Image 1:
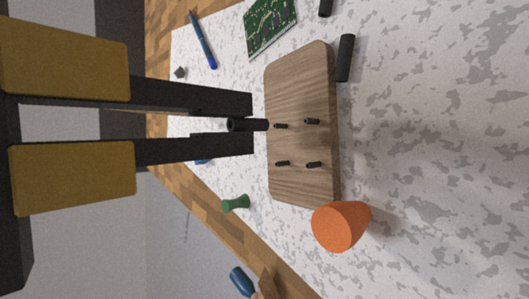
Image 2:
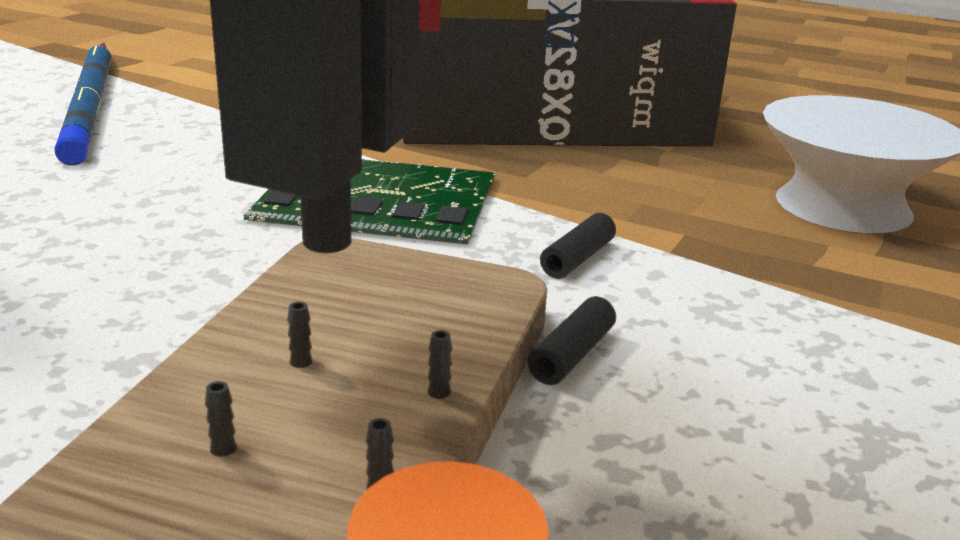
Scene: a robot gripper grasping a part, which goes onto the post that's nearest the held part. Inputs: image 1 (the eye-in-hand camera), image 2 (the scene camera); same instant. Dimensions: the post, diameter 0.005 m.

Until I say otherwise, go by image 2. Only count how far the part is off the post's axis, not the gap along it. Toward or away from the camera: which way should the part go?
Away from the camera
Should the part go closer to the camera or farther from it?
Farther
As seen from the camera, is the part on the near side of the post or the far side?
near
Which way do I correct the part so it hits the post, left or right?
left
